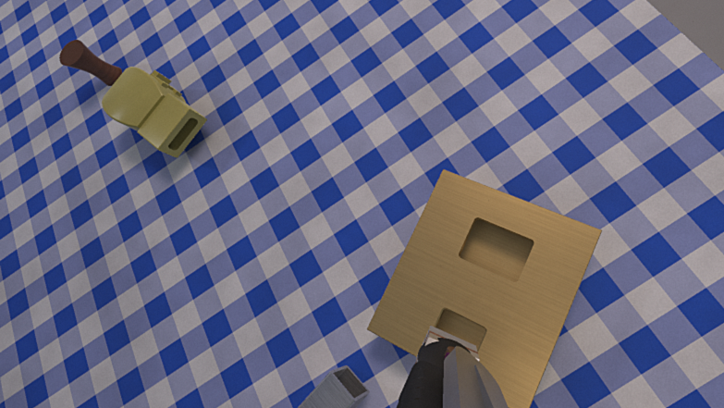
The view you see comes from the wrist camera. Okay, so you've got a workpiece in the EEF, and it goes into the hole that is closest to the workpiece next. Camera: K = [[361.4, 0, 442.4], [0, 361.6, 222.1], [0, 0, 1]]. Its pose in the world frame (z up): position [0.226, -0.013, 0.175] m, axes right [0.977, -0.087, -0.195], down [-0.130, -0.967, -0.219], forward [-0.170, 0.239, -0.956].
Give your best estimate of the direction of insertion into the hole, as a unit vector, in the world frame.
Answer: [0.00, 0.00, -1.00]
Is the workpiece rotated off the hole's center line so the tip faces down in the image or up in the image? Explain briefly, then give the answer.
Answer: Tip at (446, 349)
10 mm back along its center line: (446, 358)
If it were straight, that would be at (441, 353)
The difference has a component of 5.9 px down in the image
At about 2.75 px/mm, that's 5.9 / 2.75 = 2.1 mm
Its back end leans asin(2.1 / 10) = 12° that way, so its tip points up in the image
So: Up
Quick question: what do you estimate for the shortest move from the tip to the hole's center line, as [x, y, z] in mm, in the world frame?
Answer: [0.6, 4.1, 0.0]
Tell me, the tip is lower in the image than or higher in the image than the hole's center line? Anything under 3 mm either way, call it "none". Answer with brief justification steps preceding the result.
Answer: Tip at (446, 349), hole at (457, 334)
Gap along the axis ≈ 28.7 mm
Pushed straight in, it lands at (457, 343)
Its miss has a component of 8.9 px down in the image
Scale that way ≈ 2.14 px/mm
Offset = 8.9 / 2.14 = 4.2 mm
So: Lower
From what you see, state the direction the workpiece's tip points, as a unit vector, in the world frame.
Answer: [-0.17, 0.23, -0.96]
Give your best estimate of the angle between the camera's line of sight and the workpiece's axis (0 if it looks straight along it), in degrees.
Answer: 19 degrees
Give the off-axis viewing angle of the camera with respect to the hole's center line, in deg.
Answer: 10 degrees
